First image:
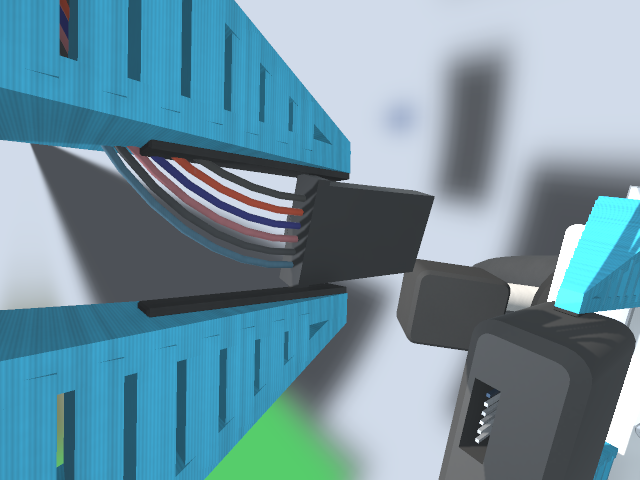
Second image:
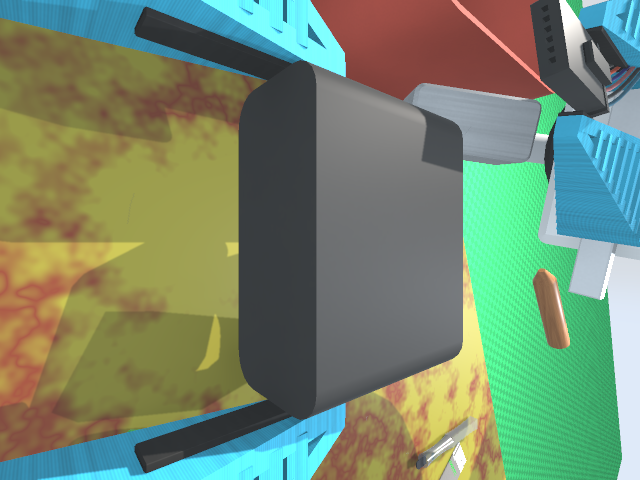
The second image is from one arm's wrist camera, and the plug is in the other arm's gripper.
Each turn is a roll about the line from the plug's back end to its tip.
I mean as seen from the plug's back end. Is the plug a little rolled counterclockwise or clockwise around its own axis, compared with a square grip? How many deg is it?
18.2° clockwise
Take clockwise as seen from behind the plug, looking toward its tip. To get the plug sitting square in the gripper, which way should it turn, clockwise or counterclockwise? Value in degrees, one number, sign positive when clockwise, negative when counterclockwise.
-18.2
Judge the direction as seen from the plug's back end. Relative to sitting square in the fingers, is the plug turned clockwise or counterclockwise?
Clockwise
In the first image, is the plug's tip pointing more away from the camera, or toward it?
Away
